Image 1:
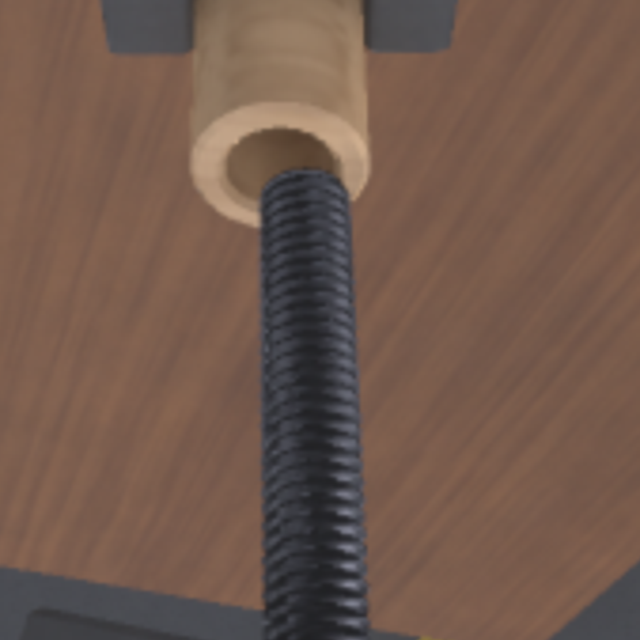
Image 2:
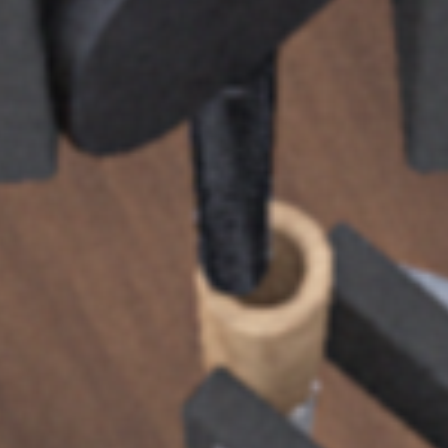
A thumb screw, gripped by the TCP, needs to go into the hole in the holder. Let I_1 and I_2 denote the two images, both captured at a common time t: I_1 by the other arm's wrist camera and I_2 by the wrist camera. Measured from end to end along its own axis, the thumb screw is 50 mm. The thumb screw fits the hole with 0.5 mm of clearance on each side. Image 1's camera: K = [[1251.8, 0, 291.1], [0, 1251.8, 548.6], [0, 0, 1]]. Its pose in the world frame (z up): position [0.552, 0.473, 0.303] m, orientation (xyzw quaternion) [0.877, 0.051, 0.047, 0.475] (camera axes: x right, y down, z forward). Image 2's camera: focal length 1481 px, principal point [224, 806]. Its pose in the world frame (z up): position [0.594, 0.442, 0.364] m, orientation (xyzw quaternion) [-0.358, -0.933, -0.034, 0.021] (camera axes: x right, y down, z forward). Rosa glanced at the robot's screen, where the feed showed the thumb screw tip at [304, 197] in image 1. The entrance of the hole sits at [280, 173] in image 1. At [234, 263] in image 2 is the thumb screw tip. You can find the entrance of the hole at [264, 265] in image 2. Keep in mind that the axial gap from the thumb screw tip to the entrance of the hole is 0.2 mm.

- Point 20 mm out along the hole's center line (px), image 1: [281, 449]
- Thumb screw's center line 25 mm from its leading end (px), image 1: [314, 544]
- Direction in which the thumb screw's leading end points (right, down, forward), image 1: [-0.02, -0.90, 0.45]
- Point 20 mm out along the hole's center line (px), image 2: [266, 145]
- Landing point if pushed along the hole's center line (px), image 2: [234, 264]
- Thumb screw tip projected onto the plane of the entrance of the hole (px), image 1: [304, 195]
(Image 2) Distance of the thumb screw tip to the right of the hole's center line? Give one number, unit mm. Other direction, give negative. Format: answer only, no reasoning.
-2.5
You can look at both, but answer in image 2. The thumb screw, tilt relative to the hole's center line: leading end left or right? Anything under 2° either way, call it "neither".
neither
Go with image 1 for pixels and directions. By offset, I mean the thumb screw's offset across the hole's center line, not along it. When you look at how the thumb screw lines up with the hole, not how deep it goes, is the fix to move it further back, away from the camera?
No
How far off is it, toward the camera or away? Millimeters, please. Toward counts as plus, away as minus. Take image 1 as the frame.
-2.0 mm
